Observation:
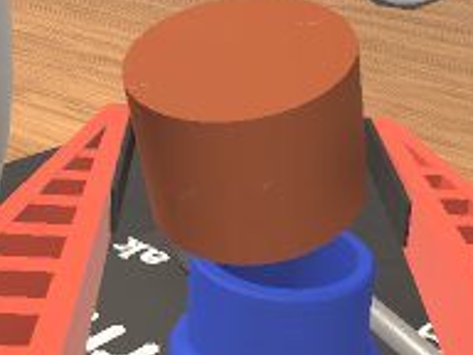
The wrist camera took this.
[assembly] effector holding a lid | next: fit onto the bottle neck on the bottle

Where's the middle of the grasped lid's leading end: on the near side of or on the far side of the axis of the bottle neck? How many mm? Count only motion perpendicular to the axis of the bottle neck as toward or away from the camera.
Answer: Near side, 3.8 mm

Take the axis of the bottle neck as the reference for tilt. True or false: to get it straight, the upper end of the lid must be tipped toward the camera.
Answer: False

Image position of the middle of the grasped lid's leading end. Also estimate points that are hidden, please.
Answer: (259, 188)

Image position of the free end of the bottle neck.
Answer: (283, 250)

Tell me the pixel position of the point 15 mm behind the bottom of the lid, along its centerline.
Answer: (249, 122)

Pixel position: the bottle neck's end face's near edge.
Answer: (280, 295)

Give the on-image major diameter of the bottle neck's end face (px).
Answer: 178 px

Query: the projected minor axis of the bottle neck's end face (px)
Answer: 82 px

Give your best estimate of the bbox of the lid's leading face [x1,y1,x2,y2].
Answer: [151, 123, 368, 266]

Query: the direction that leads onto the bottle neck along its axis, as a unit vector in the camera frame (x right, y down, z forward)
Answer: [-0.06, 0.97, 0.23]

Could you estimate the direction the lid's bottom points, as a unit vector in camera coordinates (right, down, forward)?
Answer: [0.13, 0.87, 0.48]

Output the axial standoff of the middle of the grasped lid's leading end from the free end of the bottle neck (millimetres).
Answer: 14.2 mm

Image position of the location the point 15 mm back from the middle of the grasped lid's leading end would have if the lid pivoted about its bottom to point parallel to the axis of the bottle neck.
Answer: (264, 112)

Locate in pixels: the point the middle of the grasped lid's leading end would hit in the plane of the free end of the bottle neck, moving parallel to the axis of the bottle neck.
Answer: (254, 257)

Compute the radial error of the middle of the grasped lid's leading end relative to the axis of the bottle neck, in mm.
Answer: 6.7 mm
